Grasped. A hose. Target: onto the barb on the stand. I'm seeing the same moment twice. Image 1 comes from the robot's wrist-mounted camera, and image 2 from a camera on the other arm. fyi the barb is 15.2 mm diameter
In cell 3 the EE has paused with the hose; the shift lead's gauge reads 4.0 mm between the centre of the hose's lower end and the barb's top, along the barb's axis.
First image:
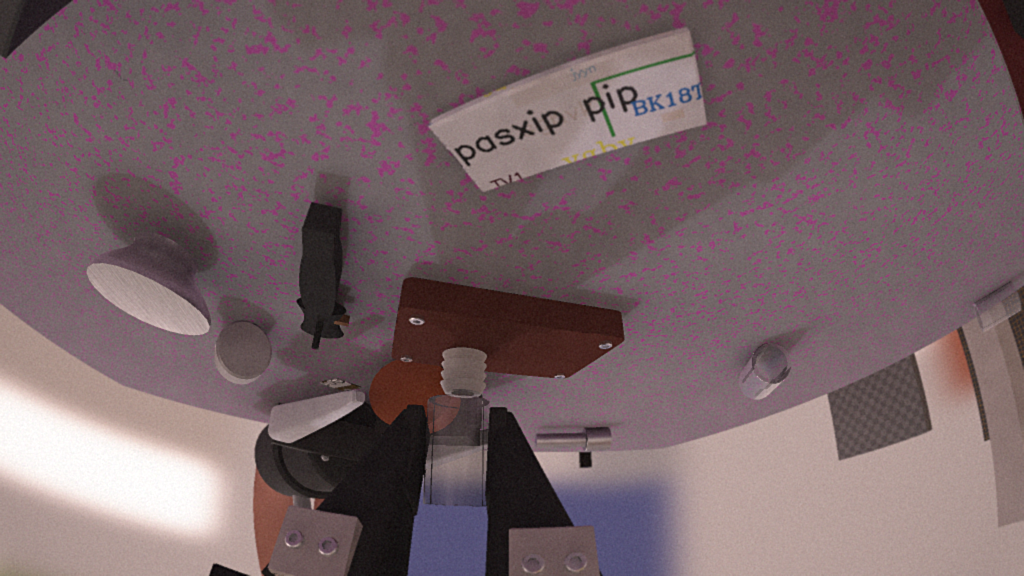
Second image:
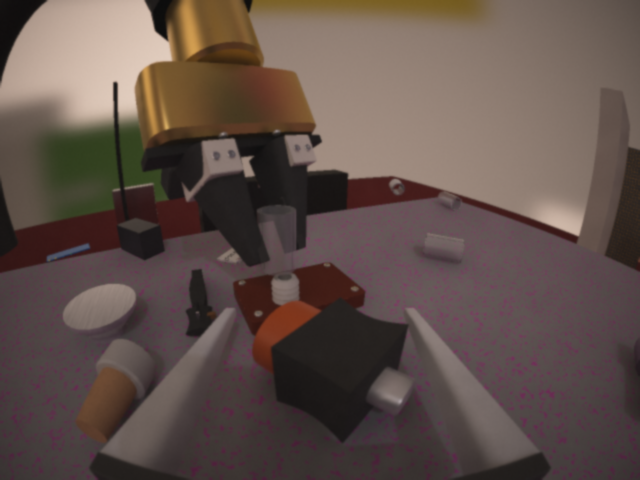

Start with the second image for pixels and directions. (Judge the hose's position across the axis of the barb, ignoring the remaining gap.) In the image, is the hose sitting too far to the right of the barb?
No
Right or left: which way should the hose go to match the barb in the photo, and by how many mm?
Right, 3.5 mm
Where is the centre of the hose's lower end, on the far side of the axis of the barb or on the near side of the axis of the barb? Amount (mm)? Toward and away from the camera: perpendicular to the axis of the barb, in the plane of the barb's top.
Far side, 3.8 mm
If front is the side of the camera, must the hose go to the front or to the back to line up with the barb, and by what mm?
To the front, 3.8 mm.
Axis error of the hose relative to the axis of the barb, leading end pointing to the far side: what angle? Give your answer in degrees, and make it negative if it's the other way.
-0.9
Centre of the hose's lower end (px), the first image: (459, 401)
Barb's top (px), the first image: (462, 393)
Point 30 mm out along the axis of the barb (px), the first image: (459, 484)
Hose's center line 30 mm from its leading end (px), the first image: (456, 497)
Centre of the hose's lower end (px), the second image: (278, 267)
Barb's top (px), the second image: (285, 277)
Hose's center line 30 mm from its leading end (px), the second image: (276, 214)
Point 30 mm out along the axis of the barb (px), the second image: (283, 224)
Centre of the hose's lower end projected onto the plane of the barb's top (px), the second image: (278, 274)
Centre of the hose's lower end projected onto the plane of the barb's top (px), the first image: (459, 389)
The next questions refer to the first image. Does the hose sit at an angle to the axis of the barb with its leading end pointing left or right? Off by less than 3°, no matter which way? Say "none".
none
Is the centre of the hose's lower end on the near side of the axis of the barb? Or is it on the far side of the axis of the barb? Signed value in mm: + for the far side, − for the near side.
-5.0
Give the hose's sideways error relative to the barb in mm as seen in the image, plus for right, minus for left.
-1.1 mm
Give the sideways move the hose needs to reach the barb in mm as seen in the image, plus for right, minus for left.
+1.1 mm
